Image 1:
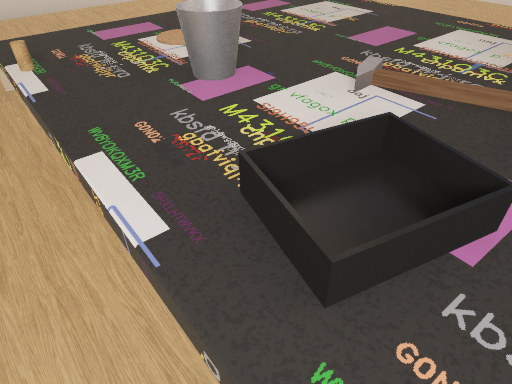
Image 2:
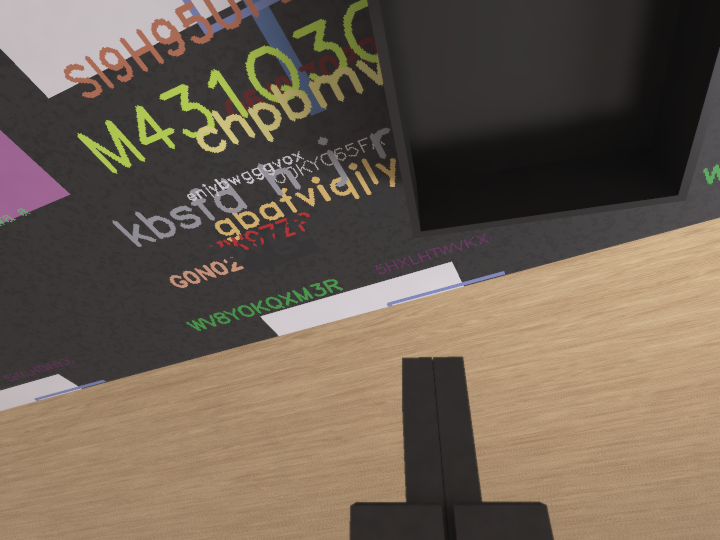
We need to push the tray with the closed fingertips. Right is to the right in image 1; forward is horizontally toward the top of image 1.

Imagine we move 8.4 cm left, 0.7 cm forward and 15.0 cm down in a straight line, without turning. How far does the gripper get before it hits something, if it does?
All the way
